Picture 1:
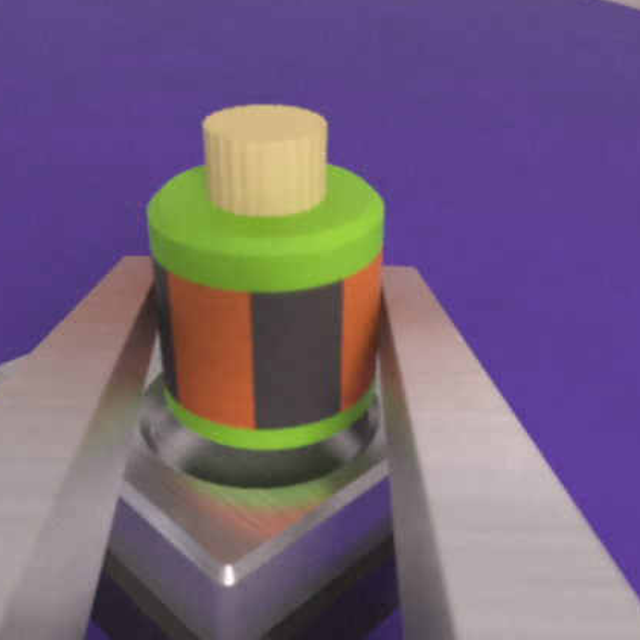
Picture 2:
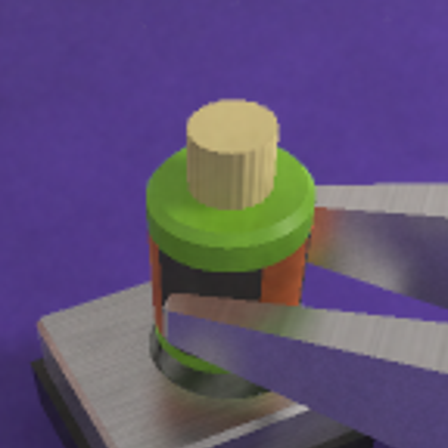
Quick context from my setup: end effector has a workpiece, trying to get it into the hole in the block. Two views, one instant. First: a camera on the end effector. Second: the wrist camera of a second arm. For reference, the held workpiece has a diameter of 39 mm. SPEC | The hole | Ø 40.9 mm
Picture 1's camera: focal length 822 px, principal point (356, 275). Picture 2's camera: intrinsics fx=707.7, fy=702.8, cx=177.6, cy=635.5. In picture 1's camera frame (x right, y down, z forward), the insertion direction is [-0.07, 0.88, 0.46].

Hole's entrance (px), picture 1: (261, 405)
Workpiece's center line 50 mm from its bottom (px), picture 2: (232, 134)
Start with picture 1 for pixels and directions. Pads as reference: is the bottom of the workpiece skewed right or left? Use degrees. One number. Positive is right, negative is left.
2
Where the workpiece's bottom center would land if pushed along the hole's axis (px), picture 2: (225, 335)
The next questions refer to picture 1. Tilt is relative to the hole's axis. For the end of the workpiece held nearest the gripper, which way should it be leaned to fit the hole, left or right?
right
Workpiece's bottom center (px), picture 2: (225, 327)
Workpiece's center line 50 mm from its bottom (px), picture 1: (265, 132)
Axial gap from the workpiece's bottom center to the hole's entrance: 2.6 mm
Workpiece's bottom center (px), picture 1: (271, 389)
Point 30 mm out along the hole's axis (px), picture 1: (263, 263)
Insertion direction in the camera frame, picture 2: [0.02, 0.47, 0.88]
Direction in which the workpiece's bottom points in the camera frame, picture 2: [0.03, 0.43, 0.90]
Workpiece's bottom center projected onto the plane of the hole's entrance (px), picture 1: (271, 400)
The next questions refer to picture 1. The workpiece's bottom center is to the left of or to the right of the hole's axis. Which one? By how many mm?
Right, 1.9 mm
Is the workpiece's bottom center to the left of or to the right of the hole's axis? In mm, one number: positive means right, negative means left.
1.9
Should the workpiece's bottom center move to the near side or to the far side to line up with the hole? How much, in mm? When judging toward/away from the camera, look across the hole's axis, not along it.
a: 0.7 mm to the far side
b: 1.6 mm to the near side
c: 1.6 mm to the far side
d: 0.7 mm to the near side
b
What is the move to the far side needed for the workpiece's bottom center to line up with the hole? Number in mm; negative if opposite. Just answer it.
-1.6
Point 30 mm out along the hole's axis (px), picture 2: (234, 237)
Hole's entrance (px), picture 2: (229, 341)
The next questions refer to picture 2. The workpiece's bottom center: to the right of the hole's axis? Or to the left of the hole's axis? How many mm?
Left, 1.2 mm
